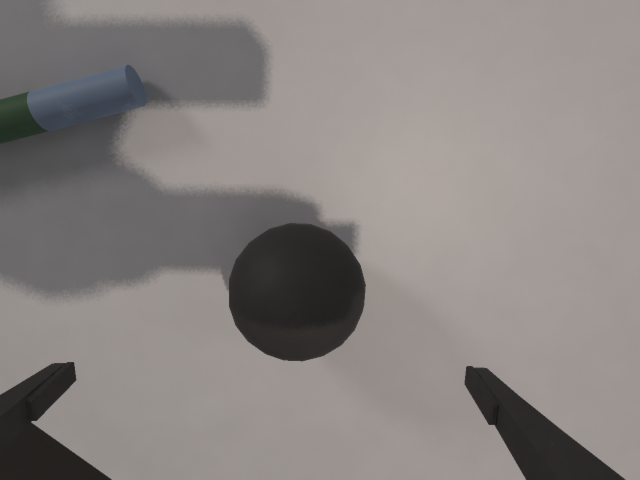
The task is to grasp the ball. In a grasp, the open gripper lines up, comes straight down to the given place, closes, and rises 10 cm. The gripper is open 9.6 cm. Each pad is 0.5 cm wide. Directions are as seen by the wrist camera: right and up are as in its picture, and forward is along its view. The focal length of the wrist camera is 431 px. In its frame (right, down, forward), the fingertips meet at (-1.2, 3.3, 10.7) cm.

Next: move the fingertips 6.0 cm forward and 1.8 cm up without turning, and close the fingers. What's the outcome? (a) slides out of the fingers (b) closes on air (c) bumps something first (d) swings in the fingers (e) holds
e
